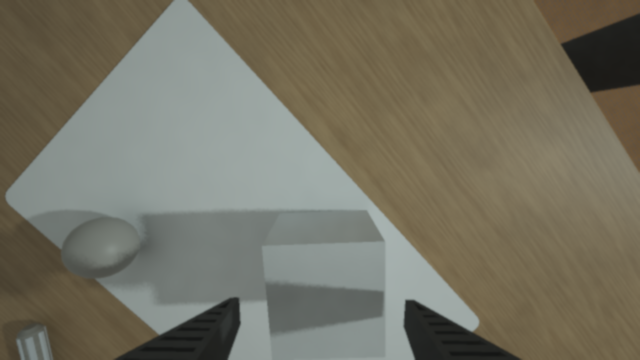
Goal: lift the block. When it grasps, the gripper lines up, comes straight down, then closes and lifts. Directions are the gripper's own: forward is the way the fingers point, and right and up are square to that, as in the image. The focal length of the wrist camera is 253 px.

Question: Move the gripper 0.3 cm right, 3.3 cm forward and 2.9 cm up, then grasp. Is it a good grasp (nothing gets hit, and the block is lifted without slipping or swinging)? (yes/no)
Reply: yes

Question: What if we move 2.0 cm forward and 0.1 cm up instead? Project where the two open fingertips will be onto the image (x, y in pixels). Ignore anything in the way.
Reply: (250, 287) and (393, 288)

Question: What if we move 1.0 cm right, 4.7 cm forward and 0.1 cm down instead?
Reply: (276, 266) and (396, 267)

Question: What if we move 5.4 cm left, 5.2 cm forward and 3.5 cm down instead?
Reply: (192, 304) and (305, 306)
